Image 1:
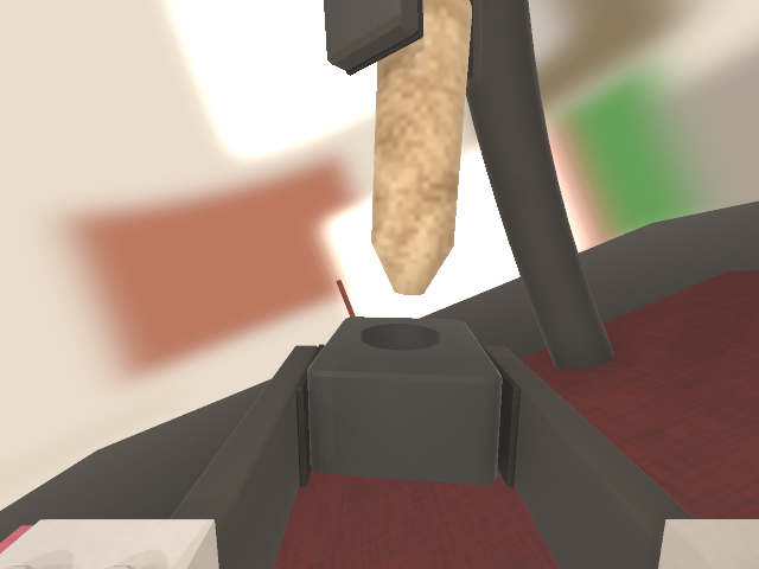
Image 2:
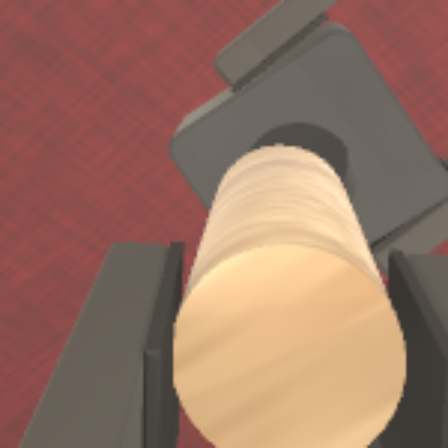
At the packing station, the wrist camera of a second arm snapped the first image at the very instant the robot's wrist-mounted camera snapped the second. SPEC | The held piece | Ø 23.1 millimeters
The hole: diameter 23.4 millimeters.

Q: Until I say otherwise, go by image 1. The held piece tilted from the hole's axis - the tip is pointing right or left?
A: Left

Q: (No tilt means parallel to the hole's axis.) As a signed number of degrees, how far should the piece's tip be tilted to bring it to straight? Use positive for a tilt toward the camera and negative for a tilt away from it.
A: +2°

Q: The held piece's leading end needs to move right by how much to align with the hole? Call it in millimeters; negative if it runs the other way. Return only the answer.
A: -3

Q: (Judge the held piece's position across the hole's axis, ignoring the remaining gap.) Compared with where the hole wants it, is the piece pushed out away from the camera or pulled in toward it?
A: Pushed out

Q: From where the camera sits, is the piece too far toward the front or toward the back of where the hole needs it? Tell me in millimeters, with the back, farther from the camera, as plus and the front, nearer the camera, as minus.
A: +3 mm
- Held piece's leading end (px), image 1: (409, 292)
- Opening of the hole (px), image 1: (399, 335)
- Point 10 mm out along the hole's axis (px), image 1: (400, 300)
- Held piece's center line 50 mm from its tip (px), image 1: (419, 106)
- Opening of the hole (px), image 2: (298, 178)
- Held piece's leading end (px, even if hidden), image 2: (280, 193)
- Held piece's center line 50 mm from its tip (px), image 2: (283, 286)
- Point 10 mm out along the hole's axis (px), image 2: (300, 192)
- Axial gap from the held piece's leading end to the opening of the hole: 12 mm
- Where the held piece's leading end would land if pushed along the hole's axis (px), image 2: (279, 176)
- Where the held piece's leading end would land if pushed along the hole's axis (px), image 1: (408, 332)
